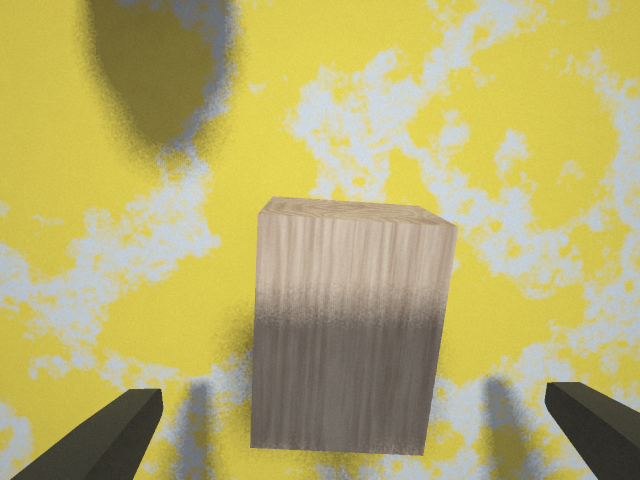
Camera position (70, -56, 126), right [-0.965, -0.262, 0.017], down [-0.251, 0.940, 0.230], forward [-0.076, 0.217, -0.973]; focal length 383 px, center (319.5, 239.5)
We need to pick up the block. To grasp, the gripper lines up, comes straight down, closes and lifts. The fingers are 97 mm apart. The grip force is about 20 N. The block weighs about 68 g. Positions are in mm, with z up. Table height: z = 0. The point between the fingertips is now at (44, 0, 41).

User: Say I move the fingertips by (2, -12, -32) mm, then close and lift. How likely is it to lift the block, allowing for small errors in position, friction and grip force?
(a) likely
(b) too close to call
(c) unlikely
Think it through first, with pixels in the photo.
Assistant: Open fingertips: (199, 302) and (495, 298)
Their height above the table: 8 mm
Way in: clear.
The fingers overlap it by 27 mm from their tips.
Width at the pads: 49 mm
Once gripped, the pads press on it head-on.
Weight: about 68 g
Center of mass: (342, 315), 1 mm horizontally from the middle of where it's gripped
The pads can hold that.
Answer: a

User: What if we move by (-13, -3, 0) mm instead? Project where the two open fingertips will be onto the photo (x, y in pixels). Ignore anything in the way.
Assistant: (216, 401) and (597, 395)
